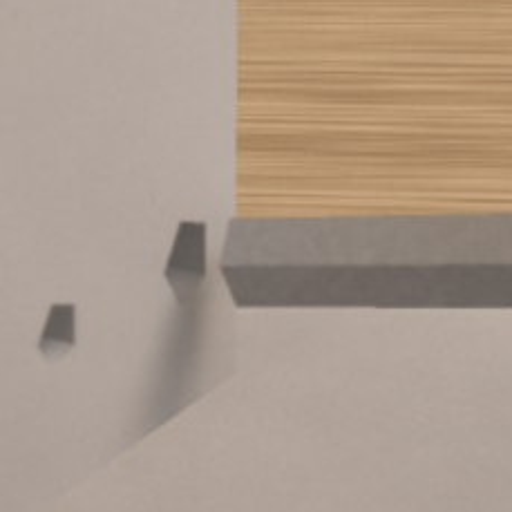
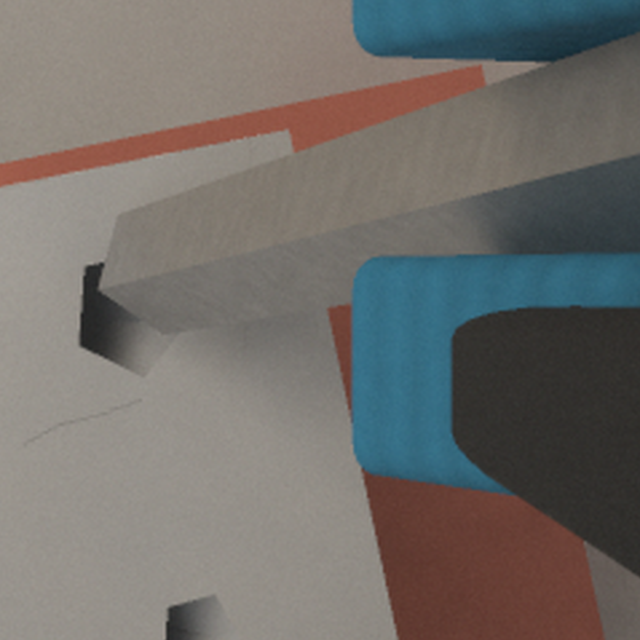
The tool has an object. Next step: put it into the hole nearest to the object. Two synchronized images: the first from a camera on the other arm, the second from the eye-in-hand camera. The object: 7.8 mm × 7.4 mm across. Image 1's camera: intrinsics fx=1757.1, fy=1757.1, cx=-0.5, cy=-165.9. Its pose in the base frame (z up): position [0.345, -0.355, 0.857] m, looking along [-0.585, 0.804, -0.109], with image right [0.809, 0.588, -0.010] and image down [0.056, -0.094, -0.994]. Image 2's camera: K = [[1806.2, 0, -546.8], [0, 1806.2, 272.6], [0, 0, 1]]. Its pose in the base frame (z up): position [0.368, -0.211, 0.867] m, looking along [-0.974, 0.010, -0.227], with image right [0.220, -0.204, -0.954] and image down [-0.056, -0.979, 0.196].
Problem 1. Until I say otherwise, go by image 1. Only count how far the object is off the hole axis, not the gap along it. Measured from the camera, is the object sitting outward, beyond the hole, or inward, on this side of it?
Outward
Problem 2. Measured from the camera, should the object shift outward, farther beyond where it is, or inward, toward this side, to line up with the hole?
Inward
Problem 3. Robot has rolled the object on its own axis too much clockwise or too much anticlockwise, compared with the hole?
clockwise
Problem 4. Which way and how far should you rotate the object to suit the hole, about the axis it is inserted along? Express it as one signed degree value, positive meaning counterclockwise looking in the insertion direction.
+11°
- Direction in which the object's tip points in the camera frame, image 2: [-0.03, 0.10, 0.99]
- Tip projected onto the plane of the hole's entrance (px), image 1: (201, 252)
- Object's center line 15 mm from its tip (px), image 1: (397, 259)
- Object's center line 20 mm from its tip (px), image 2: (326, 224)
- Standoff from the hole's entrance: 3.8 mm
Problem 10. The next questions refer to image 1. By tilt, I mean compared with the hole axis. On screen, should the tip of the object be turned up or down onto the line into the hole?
up
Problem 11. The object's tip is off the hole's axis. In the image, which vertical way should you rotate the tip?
Up
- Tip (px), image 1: (238, 261)
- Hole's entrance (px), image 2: (130, 312)
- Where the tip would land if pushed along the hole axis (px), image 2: (123, 271)
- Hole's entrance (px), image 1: (187, 259)
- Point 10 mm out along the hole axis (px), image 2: (232, 306)
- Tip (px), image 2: (159, 268)
